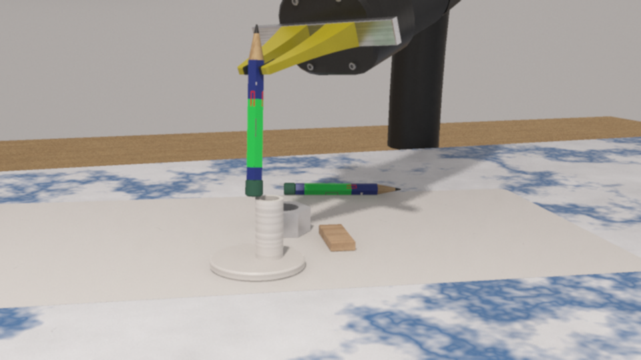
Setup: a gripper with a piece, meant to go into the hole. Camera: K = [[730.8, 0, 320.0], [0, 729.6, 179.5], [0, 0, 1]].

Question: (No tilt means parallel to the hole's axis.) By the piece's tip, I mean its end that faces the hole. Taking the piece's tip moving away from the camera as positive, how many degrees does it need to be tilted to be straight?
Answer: 6°

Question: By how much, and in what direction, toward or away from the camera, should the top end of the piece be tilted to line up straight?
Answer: 6° toward the camera

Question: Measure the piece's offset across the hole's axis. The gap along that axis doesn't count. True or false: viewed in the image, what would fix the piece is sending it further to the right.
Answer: True

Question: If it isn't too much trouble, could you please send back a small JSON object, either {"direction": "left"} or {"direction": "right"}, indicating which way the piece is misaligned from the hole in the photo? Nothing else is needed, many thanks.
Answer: {"direction": "left"}

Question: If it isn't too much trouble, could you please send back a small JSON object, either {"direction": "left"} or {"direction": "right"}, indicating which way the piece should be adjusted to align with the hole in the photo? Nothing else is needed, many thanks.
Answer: {"direction": "right"}
